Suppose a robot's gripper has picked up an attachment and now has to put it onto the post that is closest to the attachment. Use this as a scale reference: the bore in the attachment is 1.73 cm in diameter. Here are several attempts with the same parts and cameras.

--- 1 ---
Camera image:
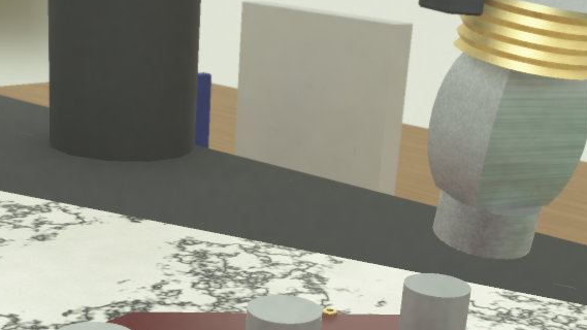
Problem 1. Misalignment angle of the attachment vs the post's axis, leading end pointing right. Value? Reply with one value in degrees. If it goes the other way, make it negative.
-6
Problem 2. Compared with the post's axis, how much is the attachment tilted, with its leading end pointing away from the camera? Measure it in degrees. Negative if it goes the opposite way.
5
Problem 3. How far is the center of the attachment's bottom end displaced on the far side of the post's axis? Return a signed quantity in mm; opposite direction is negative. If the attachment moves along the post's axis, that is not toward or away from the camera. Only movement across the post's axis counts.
-1.3

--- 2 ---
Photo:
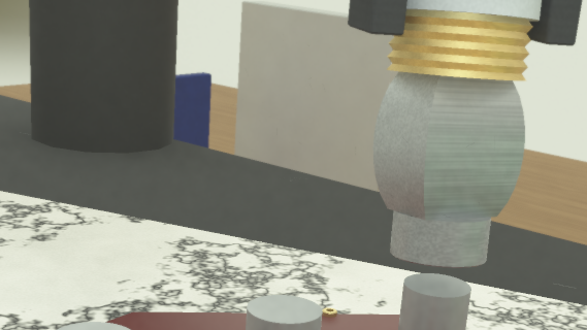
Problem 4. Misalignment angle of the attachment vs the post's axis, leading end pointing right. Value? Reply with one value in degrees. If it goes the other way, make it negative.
2
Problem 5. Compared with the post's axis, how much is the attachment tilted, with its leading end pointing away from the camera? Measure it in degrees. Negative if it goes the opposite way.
-6
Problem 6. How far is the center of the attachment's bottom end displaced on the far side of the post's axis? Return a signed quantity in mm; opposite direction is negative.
1.7

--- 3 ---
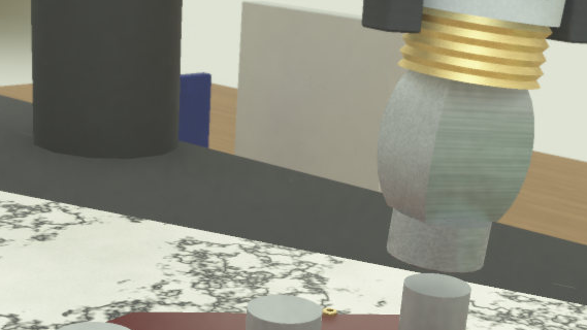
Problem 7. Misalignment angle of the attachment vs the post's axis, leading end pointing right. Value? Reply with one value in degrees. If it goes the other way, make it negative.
-3
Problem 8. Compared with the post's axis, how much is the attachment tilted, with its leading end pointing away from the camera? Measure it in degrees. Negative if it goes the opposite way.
-2
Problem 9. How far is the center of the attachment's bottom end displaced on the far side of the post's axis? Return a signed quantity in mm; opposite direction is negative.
-1.7

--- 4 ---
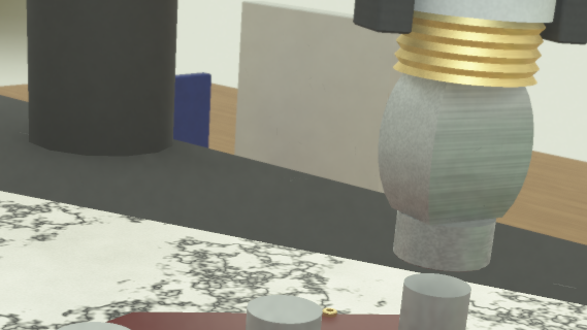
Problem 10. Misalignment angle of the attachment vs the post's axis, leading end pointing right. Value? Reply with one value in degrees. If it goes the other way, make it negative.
0
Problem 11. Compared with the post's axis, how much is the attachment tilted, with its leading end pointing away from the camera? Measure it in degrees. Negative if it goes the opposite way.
0
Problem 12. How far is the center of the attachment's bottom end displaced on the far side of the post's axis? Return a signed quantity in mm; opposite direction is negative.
0.0

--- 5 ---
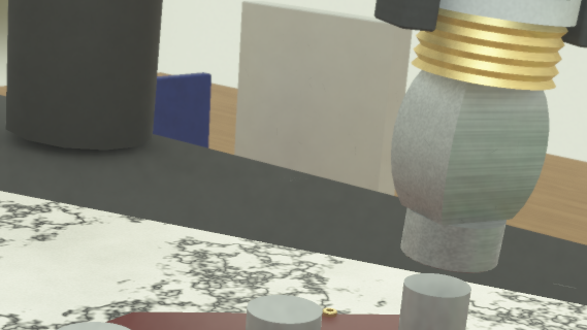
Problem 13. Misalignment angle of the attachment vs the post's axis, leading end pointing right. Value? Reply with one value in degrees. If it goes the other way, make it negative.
-3
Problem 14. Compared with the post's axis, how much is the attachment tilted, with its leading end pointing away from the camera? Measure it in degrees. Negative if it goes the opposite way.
1
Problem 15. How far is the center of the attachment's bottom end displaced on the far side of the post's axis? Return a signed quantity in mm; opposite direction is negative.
-1.3

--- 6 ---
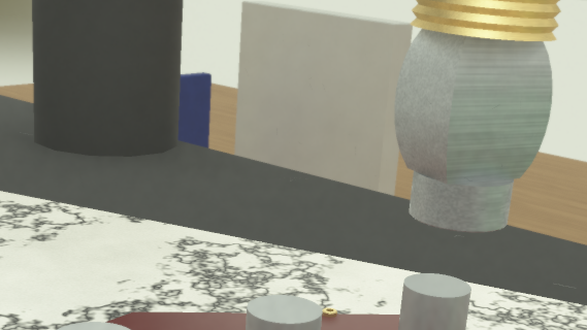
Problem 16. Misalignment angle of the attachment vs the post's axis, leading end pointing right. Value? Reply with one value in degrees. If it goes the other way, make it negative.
0
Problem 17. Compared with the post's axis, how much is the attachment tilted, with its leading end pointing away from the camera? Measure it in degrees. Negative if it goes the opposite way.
0
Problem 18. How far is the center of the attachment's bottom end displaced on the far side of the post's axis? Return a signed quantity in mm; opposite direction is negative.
0.5

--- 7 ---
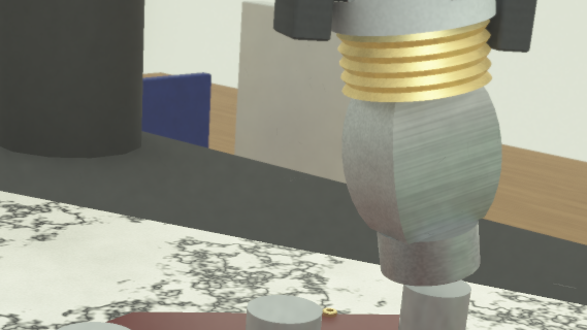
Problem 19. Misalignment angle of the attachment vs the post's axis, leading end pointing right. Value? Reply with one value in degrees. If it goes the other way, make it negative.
10
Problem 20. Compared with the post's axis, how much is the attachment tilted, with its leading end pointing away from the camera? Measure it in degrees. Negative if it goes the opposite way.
5
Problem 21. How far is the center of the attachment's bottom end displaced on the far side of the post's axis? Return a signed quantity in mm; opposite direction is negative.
-6.1

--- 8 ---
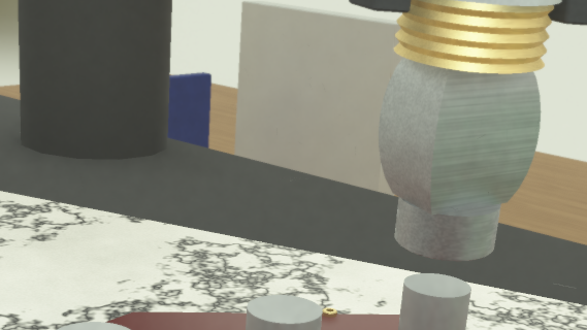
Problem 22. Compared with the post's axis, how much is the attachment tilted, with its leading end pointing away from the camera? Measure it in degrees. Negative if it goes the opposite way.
5
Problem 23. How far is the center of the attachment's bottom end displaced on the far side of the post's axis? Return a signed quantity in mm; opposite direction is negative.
-4.7
